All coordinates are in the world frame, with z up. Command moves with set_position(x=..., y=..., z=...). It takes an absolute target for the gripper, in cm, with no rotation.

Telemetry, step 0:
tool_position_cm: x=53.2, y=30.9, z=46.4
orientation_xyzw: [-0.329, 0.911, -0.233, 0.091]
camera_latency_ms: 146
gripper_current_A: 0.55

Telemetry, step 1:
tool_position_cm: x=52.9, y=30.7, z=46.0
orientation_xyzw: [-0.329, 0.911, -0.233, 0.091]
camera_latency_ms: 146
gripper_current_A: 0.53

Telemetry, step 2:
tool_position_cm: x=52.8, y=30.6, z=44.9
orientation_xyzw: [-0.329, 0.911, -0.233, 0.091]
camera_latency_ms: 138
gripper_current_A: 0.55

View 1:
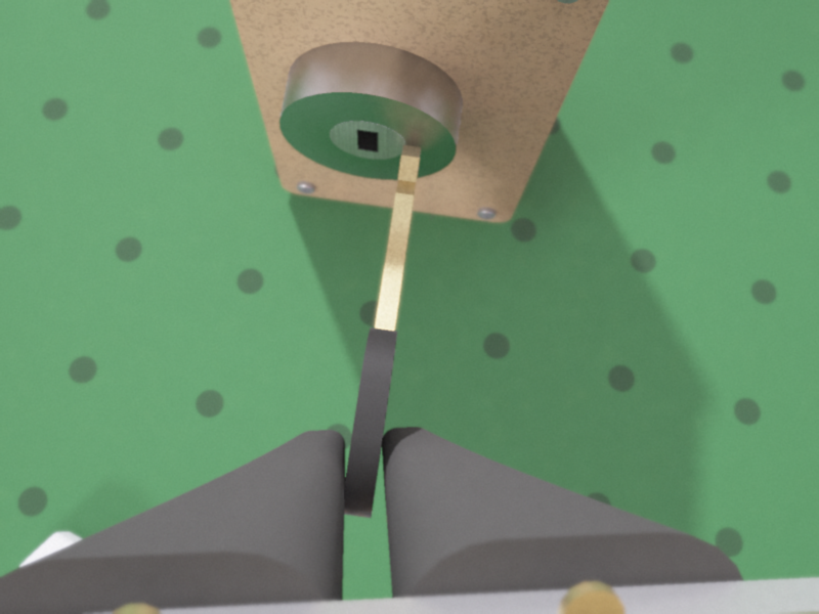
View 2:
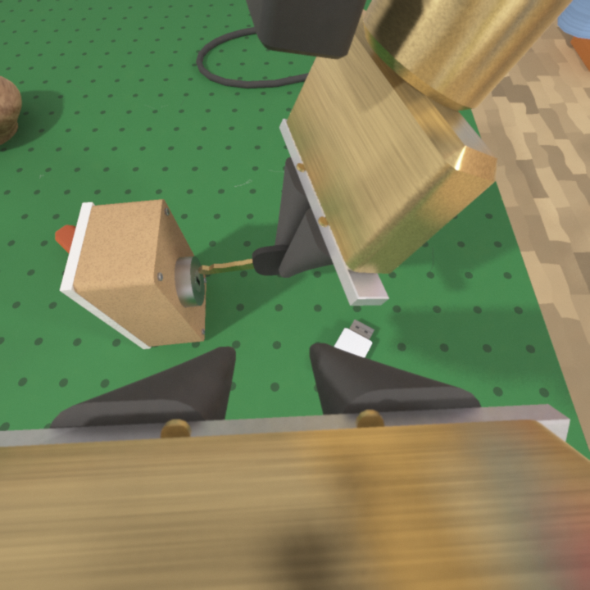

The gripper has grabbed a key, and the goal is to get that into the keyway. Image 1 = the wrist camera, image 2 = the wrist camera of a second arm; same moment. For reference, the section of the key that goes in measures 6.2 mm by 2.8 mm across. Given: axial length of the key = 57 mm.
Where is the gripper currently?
x=52.8, y=30.6, z=44.9
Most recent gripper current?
0.55 A
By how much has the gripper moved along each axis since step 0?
x=-0.4, y=-0.3, z=-1.5
